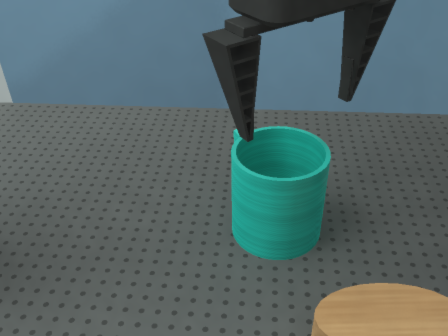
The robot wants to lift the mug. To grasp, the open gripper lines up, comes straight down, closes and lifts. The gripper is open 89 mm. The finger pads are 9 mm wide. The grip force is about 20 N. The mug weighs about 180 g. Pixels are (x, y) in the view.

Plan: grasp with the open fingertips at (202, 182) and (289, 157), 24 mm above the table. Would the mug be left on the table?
No.
